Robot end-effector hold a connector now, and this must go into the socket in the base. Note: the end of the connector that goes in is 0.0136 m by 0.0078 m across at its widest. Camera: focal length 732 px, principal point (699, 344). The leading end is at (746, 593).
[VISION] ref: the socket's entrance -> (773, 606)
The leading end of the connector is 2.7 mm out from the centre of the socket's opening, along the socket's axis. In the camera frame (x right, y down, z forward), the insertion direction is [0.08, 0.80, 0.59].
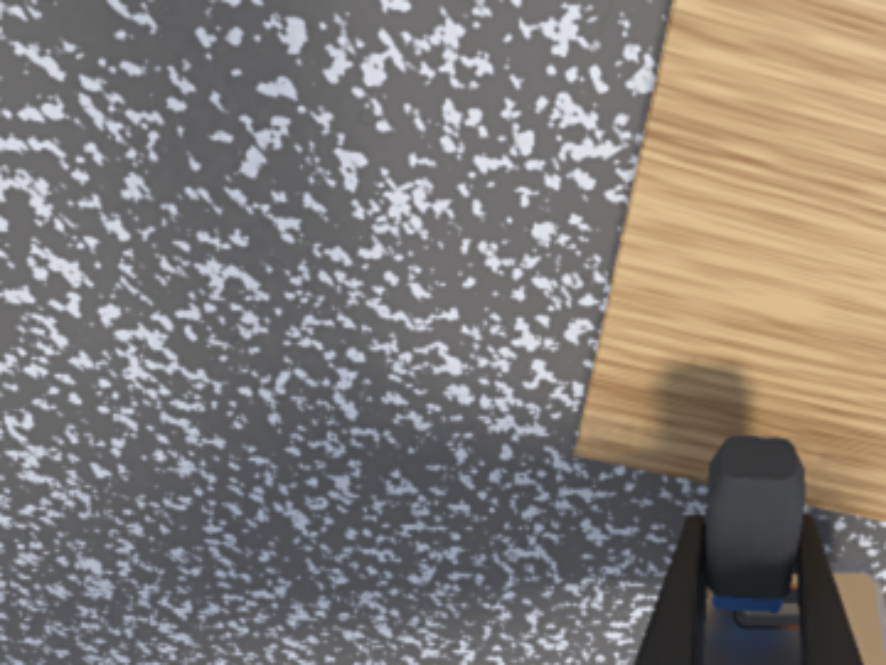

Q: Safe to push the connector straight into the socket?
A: Not yet. Tilt the connector's rear end 5° left and 6° to the far side, pivoting on its leading end. Move the connector 5.0 mm right and 1.4 mm to the near side. Then slide it straight in.
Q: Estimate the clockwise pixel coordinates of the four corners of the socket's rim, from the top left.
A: (737, 588), (807, 588), (810, 625), (737, 625)
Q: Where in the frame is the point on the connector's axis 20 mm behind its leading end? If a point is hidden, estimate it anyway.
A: (751, 535)
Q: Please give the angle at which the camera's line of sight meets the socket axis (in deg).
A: 34
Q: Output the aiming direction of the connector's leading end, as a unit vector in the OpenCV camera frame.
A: [0.00, 0.74, 0.67]
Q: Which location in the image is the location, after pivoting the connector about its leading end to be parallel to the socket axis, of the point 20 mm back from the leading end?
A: (742, 526)
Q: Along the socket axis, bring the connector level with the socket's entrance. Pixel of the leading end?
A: (747, 601)
